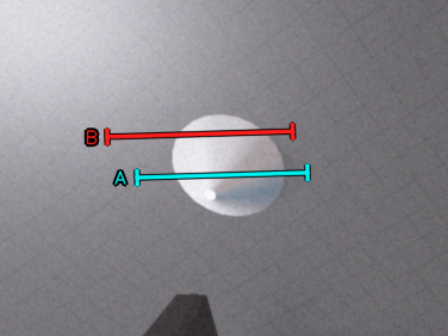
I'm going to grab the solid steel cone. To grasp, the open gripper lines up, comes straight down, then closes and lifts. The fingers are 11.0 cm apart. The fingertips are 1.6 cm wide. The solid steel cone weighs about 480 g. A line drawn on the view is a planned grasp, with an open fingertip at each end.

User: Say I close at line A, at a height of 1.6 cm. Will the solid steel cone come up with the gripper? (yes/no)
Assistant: no
